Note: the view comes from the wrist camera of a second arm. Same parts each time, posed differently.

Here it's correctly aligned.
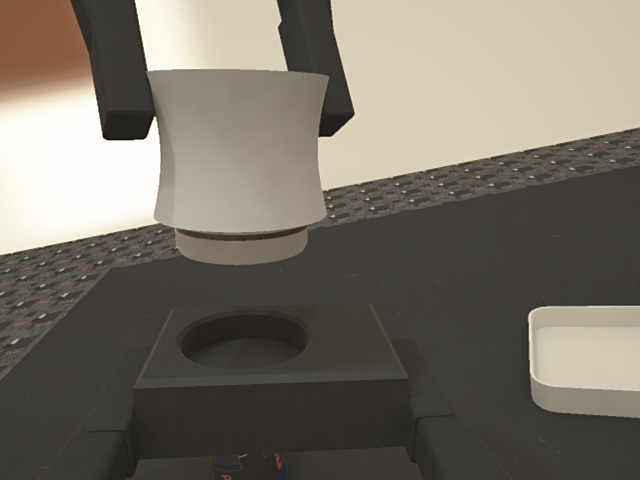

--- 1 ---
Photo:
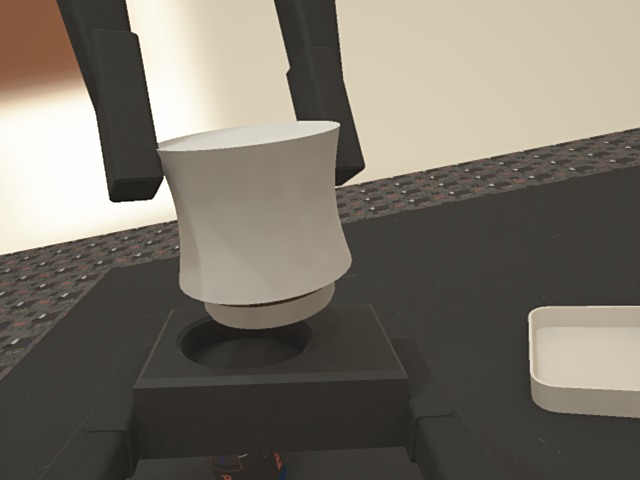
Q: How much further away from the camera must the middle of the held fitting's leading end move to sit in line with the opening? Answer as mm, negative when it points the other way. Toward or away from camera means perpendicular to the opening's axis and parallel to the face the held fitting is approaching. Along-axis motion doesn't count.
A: +4.1
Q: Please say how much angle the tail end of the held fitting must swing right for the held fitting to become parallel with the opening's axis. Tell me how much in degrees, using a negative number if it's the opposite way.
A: +7.0
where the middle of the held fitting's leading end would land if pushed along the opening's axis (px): [271, 342]
